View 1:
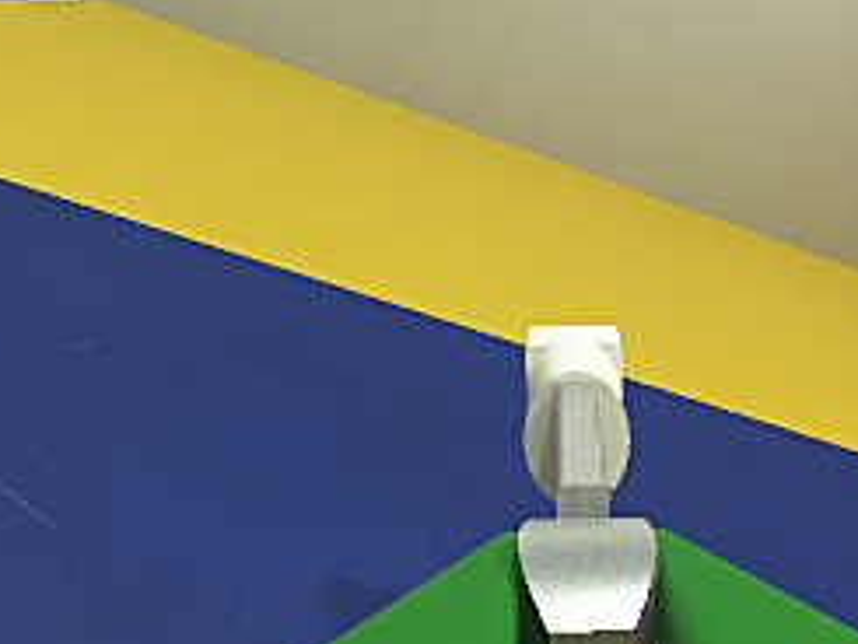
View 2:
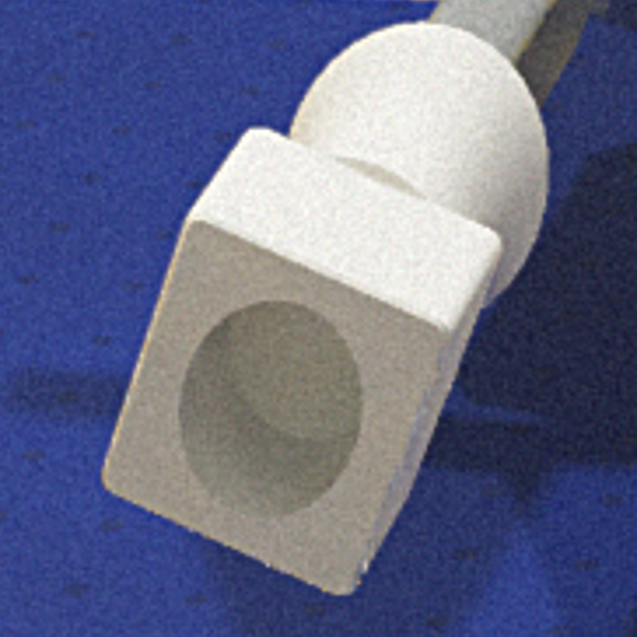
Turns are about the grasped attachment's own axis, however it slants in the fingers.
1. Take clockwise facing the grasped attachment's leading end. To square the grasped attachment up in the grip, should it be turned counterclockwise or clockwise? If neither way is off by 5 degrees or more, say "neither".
neither
